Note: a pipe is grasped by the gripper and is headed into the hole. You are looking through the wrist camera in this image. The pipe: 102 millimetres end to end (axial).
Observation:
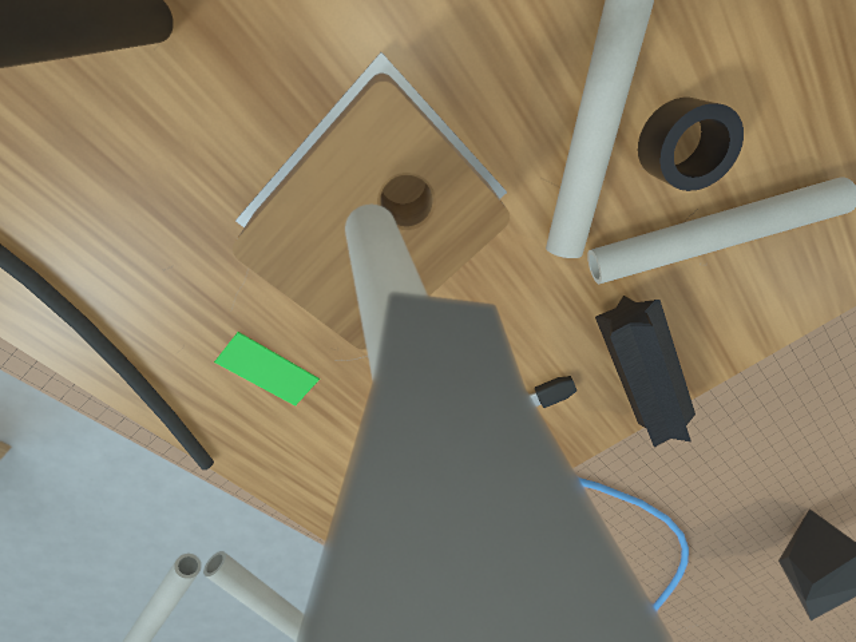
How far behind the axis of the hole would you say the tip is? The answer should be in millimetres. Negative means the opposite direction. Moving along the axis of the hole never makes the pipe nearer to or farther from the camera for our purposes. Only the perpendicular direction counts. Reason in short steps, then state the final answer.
Tip at (370, 228), hole at (406, 202)
Gap along the axis ≈ 14.2 mm
Pushed straight in, it lands at (371, 213)
Its miss has a component of 8.4 px away from the viewer
Scale that way ≈ 3.14 px/mm
Offset = 8.4 / 3.14 = 2.7 mm
Answer: 2.7

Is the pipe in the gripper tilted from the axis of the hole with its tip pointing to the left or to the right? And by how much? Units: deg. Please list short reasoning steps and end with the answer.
Tip at (370, 228)
30 mm back along its center line: (384, 274)
If it were straight, that would be at (370, 273)
The difference has a component of 14.5 px to the right
At about 4.24 px/mm, that's 14.5 / 4.24 = 3.4 mm
Its tail end leans asin(3.4 / 30) = 7° that way, so its tip points to the left
Answer: Left, 7°
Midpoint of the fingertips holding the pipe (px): (427, 389)
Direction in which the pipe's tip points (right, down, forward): [-0.21, -0.51, 0.83]
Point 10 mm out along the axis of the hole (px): (408, 212)
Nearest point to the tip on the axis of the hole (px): (409, 217)
